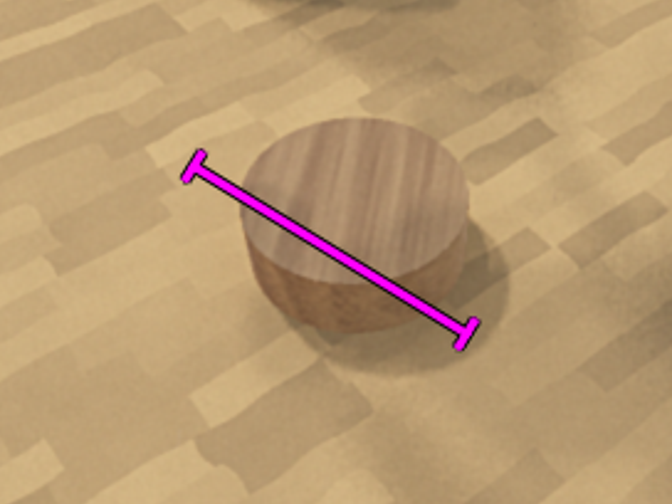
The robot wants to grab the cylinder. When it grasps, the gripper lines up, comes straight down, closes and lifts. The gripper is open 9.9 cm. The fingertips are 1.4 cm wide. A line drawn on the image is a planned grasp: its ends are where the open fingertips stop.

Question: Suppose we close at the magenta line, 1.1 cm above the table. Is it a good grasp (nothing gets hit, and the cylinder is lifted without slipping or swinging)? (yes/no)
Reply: yes
